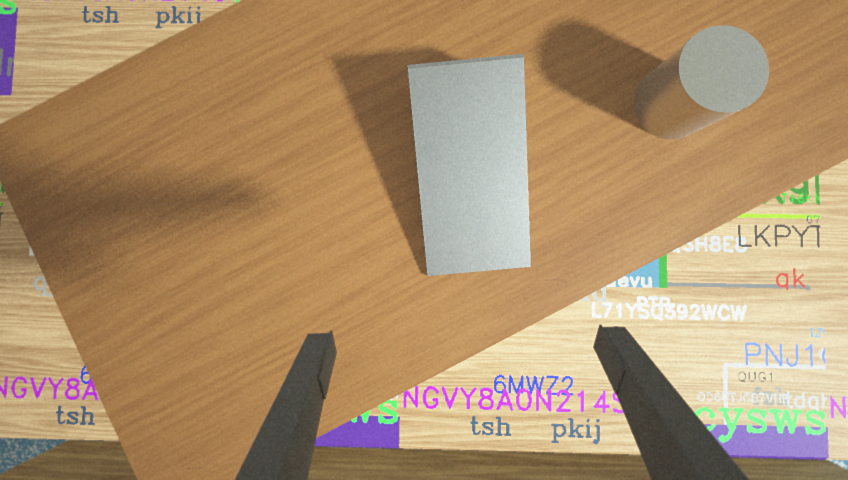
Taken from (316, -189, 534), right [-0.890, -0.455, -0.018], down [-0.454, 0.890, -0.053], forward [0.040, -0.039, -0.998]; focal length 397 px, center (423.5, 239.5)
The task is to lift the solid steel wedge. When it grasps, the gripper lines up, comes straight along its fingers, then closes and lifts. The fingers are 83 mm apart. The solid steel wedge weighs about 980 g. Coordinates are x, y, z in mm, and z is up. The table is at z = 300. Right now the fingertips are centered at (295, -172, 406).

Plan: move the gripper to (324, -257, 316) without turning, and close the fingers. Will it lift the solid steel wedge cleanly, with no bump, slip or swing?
Yes

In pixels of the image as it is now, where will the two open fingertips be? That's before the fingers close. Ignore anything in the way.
(398, 147) and (548, 143)
